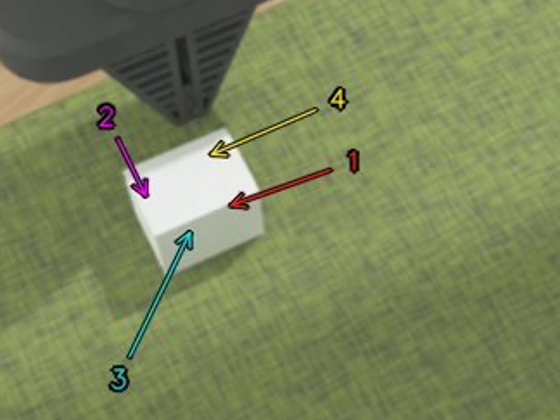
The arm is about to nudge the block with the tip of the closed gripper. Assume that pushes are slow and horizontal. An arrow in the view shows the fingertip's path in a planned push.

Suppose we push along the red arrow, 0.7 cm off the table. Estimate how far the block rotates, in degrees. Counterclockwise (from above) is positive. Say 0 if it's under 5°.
0
